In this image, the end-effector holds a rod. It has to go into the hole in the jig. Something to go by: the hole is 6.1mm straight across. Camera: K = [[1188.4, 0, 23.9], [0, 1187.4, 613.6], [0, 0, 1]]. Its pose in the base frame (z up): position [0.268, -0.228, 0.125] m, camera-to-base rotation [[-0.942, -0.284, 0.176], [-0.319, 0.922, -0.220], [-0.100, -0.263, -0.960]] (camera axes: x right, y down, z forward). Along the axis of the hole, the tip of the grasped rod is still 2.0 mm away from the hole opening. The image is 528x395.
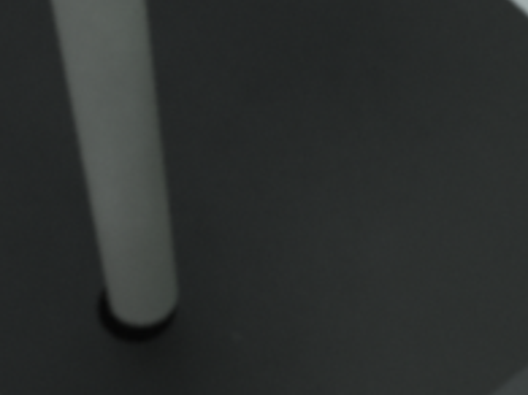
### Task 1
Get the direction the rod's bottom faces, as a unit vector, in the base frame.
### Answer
[-0.13, 0.10, -0.99]
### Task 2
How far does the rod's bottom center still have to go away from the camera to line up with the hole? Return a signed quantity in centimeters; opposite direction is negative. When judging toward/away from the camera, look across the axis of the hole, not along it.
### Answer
0.05
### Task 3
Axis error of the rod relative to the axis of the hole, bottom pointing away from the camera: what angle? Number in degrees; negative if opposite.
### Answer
-8
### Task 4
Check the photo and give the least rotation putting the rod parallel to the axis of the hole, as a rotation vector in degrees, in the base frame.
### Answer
[-6, -7, 0]
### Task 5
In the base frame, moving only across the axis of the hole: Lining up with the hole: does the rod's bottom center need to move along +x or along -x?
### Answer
+x
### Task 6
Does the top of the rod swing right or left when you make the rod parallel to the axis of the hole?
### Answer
Right
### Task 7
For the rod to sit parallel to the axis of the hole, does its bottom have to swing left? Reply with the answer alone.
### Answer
Yes
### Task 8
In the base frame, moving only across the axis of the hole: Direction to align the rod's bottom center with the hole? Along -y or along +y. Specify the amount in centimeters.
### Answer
-y, 0.03 cm
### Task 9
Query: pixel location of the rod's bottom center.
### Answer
(144, 299)
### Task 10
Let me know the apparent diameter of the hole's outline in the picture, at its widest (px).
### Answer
80 px
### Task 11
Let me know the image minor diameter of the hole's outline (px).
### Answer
71 px
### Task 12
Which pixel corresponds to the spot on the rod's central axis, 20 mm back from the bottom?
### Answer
(111, 86)
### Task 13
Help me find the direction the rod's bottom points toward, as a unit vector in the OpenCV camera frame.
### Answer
[0.19, 0.39, 0.90]
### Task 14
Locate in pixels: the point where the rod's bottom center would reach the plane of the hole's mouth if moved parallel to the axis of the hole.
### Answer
(144, 312)
